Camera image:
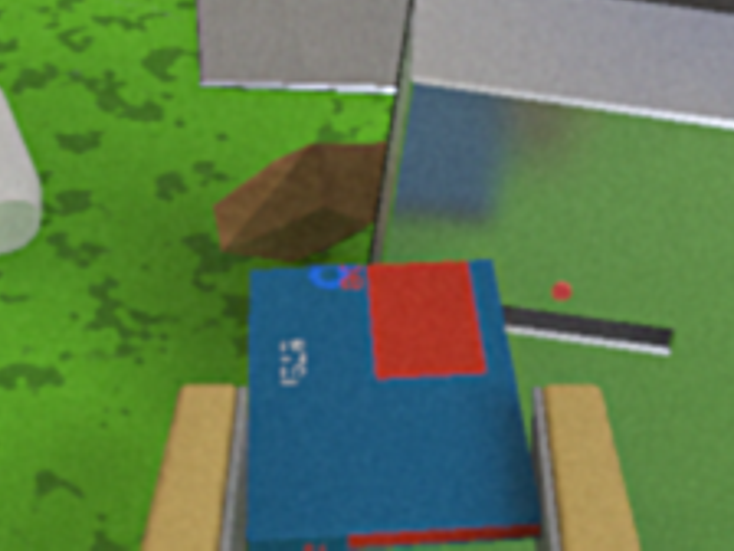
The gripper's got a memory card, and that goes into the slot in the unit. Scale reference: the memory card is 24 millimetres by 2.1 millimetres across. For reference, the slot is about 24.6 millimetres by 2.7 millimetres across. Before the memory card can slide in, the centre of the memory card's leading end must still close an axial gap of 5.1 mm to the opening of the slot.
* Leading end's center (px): (372, 272)
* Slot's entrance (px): (553, 324)
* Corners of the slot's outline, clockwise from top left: (438, 298), (673, 331), (668, 351), (435, 318)
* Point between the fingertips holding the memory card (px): (389, 436)
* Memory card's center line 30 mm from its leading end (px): (394, 519)
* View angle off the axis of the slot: 40°
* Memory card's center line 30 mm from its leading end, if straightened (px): (351, 513)
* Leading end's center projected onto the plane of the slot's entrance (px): (374, 239)

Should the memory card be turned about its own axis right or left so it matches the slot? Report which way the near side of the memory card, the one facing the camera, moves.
Right

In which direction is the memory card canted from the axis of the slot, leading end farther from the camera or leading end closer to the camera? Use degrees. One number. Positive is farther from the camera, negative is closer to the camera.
-1

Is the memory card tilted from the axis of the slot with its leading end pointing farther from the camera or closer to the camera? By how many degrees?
Closer, 1°

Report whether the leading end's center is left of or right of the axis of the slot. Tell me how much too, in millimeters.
Left, 18 mm

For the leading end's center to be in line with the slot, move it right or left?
Right

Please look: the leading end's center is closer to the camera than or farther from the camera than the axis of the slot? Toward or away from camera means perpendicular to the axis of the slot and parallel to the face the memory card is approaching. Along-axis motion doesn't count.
Closer

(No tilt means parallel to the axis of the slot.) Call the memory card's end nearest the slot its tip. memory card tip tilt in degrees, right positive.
-7
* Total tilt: 7°
